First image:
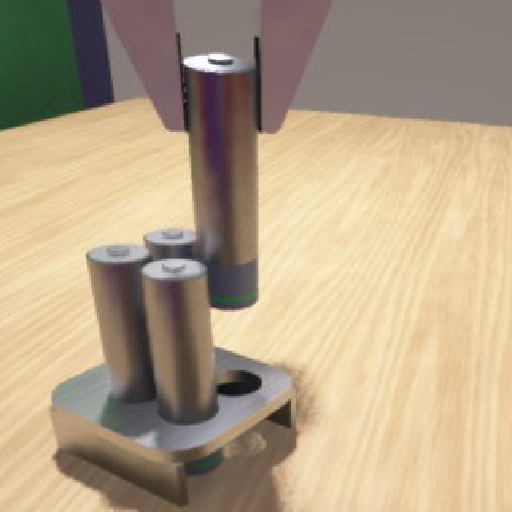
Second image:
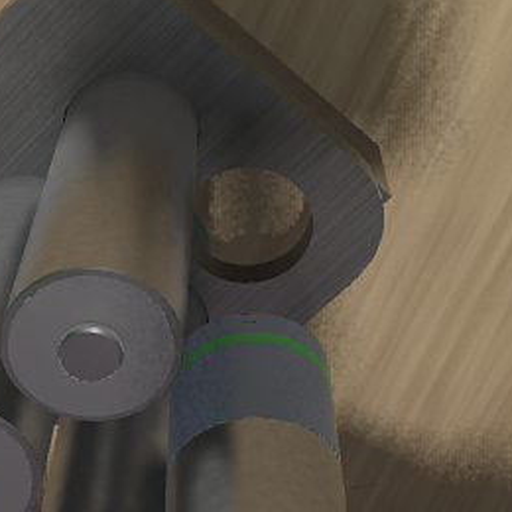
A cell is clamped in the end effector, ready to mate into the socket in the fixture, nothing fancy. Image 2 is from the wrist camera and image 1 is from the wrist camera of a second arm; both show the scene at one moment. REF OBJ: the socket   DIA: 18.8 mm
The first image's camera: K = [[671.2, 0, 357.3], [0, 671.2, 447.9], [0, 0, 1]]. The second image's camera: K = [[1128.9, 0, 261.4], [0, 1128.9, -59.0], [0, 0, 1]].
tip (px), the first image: [229, 297]
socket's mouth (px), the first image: [234, 382]
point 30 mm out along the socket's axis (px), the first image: [229, 298]
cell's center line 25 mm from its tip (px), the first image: [226, 219]
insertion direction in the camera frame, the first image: [-0.05, 0.83, 0.56]
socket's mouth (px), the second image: [247, 226]
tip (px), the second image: [250, 371]
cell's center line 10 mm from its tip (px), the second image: [252, 442]
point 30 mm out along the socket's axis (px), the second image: [249, 368]
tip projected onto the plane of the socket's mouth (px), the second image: [247, 226]
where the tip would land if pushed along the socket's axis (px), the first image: [234, 383]

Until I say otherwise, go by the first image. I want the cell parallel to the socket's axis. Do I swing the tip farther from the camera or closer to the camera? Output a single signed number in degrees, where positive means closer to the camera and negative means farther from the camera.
6.8

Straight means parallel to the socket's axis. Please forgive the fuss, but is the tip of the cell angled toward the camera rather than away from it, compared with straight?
No

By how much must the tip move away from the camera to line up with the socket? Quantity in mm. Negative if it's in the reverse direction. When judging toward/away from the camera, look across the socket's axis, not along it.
0.0

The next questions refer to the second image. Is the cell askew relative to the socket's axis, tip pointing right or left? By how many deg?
0.9 degrees left
